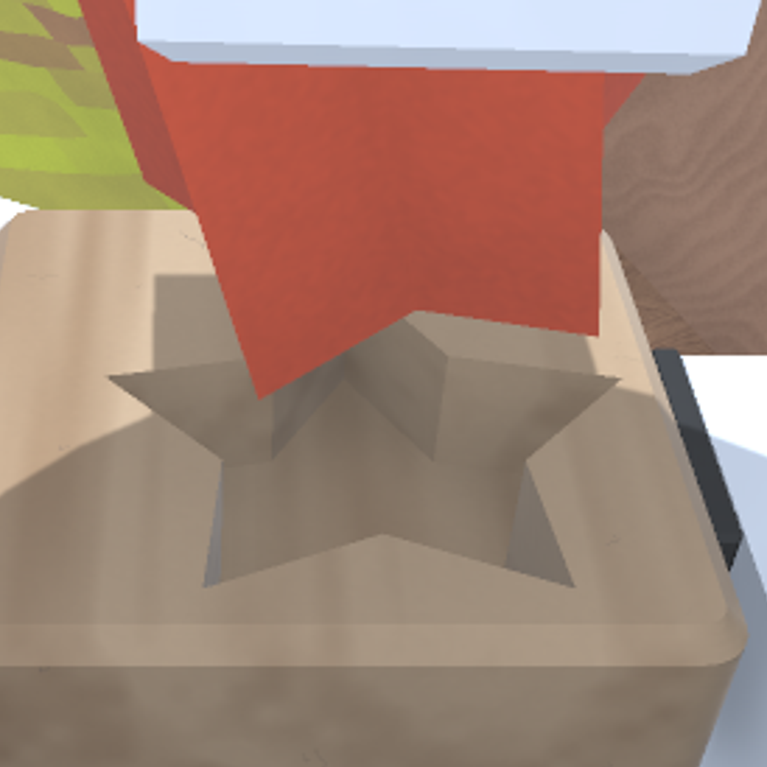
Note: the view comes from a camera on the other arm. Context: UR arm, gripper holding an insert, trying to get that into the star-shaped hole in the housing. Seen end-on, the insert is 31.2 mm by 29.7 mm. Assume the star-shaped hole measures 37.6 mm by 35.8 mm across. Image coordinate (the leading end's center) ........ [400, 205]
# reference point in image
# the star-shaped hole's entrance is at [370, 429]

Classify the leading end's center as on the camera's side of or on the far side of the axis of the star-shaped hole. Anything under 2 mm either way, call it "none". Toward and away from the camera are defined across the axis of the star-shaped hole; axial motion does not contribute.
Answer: none

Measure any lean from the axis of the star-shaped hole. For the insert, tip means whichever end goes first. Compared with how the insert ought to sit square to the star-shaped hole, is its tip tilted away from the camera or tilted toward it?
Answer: Away from the camera

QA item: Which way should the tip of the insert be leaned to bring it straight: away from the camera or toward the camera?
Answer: The tip should be leaned 19° toward the camera.

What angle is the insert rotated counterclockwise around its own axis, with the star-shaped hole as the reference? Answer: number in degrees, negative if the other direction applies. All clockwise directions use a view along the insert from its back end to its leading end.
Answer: 2

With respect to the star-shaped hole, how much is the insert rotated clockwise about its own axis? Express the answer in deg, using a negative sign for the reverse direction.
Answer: -2

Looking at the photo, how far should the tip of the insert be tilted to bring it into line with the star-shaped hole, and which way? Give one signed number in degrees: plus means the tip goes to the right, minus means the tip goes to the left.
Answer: -10°

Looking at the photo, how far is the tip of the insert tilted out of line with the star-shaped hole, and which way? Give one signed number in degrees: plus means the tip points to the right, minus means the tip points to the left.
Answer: 10°

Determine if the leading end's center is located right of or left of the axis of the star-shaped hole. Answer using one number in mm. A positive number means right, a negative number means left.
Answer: 0.5
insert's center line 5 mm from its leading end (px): [390, 145]
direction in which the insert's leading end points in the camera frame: [0.21, 0.42, 0.89]
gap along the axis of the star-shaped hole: 17.0 mm
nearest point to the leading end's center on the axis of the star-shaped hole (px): [392, 206]
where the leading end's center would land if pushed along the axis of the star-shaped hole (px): [377, 429]
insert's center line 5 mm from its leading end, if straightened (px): [408, 127]
